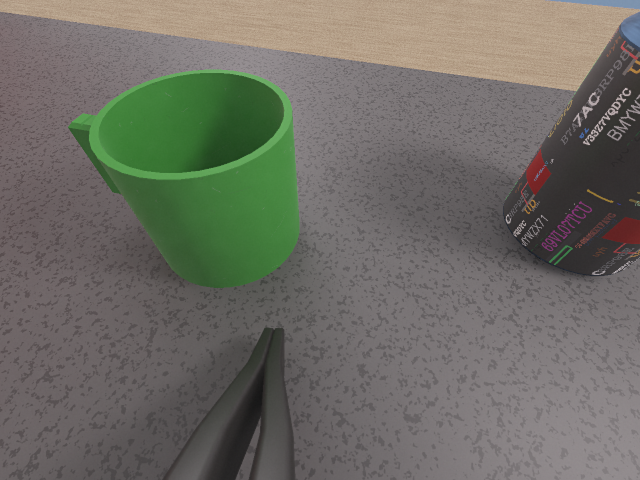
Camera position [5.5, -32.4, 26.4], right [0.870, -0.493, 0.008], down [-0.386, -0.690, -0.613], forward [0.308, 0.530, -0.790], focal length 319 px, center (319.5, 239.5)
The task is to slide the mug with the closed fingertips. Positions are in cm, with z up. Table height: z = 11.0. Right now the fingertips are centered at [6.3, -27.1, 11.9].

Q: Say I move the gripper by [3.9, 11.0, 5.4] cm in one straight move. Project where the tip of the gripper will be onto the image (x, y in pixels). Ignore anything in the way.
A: [244, 103]

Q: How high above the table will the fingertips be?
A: 6.3 cm

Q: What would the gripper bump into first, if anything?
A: The mug

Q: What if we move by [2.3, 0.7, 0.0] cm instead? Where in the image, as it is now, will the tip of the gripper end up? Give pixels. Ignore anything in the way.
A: [311, 313]

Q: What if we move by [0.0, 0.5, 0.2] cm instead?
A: [269, 337]

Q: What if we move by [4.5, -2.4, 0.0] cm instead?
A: [386, 346]

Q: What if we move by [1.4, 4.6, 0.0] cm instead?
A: [262, 262]

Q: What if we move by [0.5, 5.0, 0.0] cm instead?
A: [244, 263]

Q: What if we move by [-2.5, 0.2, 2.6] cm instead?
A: [202, 354]
